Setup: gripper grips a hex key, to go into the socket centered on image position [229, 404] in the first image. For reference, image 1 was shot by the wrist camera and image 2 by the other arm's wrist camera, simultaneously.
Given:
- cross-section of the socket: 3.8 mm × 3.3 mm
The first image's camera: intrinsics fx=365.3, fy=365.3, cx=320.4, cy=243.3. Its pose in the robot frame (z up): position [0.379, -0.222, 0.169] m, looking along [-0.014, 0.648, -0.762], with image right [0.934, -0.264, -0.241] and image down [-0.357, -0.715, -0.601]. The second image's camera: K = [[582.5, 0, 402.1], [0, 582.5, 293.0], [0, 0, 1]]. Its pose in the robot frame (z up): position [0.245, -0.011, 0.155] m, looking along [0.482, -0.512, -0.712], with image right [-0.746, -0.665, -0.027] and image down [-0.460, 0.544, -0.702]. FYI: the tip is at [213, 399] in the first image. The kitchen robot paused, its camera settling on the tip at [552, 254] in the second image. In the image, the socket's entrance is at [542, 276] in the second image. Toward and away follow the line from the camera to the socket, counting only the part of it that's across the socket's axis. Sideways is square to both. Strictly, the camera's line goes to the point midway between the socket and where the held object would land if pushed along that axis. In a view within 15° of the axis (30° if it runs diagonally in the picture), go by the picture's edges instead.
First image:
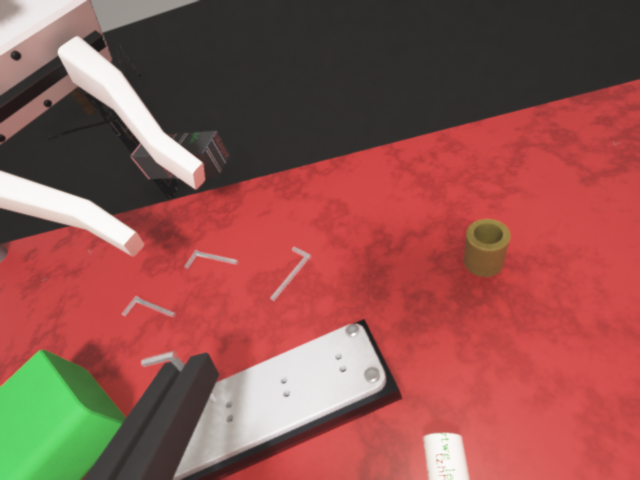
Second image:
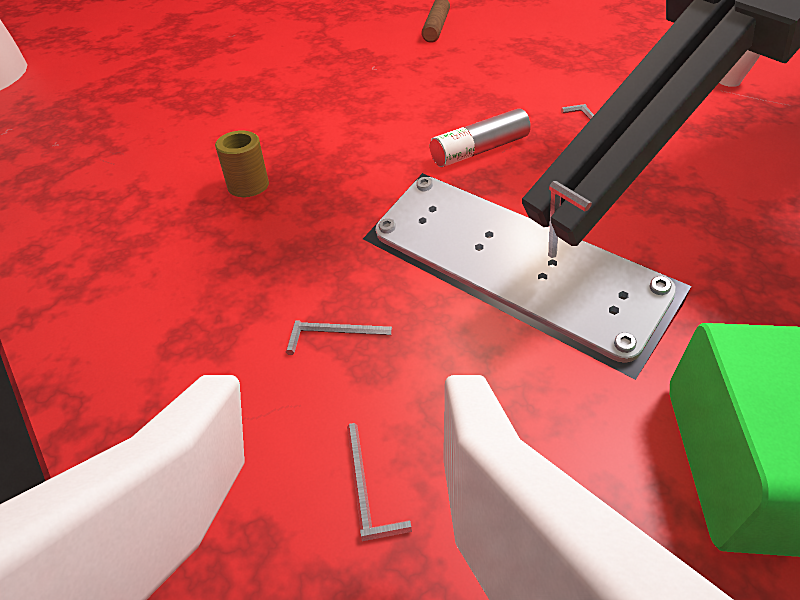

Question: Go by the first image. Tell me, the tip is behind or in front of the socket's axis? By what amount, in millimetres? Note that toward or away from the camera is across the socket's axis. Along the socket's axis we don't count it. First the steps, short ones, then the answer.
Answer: The first image: tip at [213, 399], socket at [229, 404]
The second image: tip at [552, 254], socket at [542, 276]
Let g be the gap along the axis, d the offset away from the first image's camera, and s the offset to the right in the first image
s ≈ -3.2 mm
In the first image it looks 6.1 mm out along the axis: 0.67 g + 0.75 d + 0.01 s = 6.1
In the second image it looks 7.7 mm out along the axis: 0.57 g - 0.82 d - 0.05 s = 7.7
Solving: g = 10.9 mm, d = -1.6 mm
Answer: in front, 1.6 mm
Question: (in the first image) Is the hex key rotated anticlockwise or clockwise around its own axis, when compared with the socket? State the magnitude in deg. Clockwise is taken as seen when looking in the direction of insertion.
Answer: Can't tell exactly from this view: probably between 23° clockwise and 10° anticlockwise. A closer look or another angle would help.
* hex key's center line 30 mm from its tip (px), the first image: [176, 360]
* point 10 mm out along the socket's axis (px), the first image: [218, 393]
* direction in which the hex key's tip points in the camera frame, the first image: [0.31, 0.75, 0.58]
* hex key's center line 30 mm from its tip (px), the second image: [556, 195]
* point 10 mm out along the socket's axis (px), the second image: [543, 260]
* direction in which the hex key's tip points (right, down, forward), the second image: [0.18, 0.54, 0.82]
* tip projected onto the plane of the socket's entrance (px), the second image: [551, 273]
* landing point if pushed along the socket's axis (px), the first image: [225, 412]
